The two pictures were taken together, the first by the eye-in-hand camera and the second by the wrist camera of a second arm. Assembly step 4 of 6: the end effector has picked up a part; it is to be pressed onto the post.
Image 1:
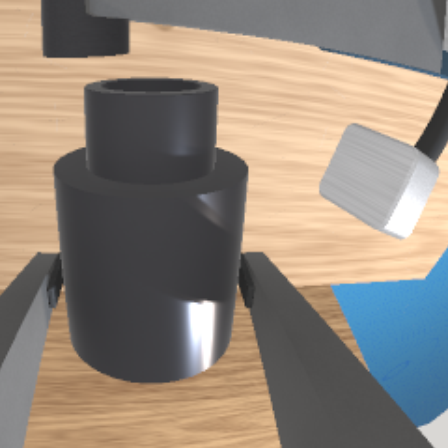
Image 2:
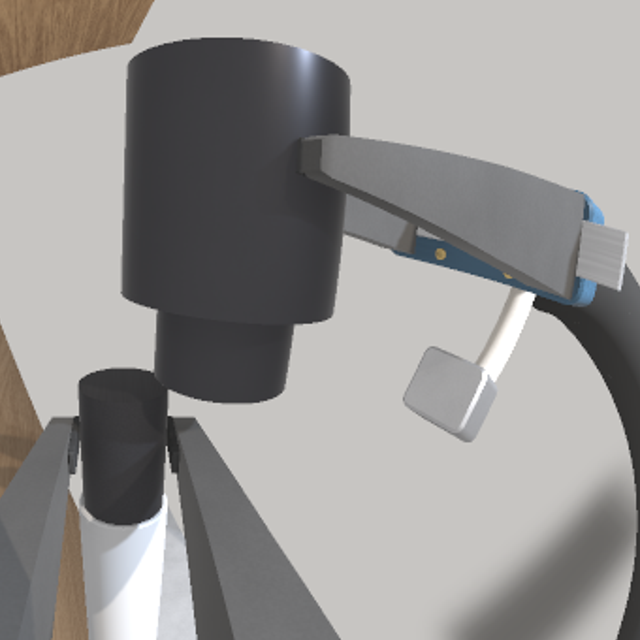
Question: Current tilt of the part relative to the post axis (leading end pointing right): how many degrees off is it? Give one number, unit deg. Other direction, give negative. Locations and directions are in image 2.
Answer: -1
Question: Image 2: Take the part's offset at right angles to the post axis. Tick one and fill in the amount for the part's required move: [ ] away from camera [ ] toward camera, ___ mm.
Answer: Away from camera, 8 mm
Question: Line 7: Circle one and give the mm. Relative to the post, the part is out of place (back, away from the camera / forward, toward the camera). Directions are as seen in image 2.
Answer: Forward, toward the camera, 8 mm
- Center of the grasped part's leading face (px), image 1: [151, 84]
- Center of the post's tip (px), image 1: [86, 53]
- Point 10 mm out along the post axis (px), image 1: [87, 86]
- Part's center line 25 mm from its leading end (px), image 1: [150, 178]
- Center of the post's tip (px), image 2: [123, 383]
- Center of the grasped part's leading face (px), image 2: [219, 376]
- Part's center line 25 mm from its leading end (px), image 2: [229, 278]
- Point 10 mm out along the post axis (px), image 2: [123, 349]
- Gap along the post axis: 7 mm
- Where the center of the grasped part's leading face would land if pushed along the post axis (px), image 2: [217, 400]
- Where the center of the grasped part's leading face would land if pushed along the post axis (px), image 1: [151, 59]
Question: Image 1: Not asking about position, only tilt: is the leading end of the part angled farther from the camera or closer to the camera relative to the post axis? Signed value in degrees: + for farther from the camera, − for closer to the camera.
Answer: 2
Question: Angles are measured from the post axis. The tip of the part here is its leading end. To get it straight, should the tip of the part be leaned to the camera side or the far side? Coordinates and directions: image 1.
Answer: Lean it 2° to the camera side.
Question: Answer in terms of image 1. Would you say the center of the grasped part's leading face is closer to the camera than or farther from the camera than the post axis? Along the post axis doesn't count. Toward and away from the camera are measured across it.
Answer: Closer
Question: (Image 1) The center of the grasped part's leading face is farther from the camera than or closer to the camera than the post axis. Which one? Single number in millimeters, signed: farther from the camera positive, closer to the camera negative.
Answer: -20
